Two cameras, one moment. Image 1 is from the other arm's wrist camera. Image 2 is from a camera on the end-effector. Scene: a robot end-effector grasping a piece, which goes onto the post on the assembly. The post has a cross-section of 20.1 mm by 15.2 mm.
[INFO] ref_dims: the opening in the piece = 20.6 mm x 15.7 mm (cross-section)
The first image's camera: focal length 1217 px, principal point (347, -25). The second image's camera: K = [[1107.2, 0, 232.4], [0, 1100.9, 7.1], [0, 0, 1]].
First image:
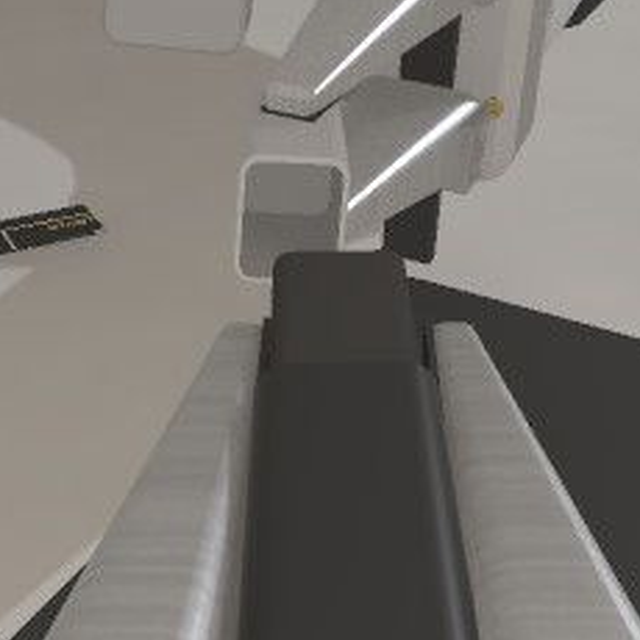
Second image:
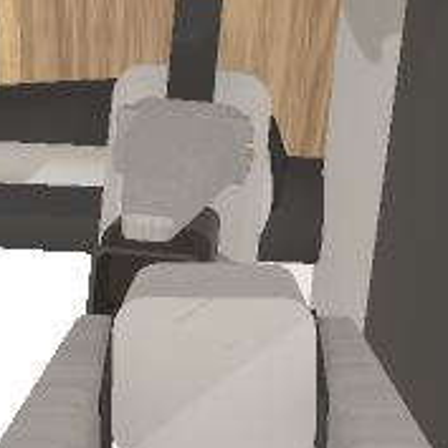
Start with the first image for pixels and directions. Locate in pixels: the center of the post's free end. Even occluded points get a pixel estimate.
(339, 326)
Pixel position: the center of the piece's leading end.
(291, 222)
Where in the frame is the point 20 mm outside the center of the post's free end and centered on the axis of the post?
(335, 239)
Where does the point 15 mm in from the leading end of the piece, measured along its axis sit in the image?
(289, 182)
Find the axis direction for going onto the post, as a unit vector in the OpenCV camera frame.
[0.03, 0.30, -0.95]
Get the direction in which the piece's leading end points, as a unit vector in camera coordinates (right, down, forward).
[0.06, 0.26, -0.96]
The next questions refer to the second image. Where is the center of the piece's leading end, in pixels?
(214, 329)
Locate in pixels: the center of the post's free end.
(141, 292)
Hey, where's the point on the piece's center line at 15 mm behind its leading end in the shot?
(214, 353)
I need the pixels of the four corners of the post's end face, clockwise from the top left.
(91, 245), (200, 256), (192, 339), (83, 328)
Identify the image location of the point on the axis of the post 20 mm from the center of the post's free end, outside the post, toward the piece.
(129, 315)
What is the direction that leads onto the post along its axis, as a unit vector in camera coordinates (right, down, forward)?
[0.02, 0.07, 1.00]
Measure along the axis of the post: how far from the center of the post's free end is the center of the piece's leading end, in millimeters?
52 mm
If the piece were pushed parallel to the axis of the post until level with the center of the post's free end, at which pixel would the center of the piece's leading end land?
(226, 265)
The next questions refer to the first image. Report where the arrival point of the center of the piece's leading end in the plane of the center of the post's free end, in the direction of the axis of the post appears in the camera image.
(286, 435)
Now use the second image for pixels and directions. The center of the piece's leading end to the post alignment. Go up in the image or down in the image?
down
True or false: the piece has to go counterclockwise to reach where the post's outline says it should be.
False.
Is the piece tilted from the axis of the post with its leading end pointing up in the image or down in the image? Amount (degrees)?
1° down
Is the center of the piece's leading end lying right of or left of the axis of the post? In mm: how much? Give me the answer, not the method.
15 mm right
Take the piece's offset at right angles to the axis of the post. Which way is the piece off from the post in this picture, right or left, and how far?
Right, 15 mm
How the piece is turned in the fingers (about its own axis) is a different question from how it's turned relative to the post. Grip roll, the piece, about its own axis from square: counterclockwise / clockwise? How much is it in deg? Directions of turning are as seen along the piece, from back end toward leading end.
0°
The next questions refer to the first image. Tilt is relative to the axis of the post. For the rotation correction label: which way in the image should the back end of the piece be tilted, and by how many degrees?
Right, 2°
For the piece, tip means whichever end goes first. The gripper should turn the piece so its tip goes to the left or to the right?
So the tip goes to the left.
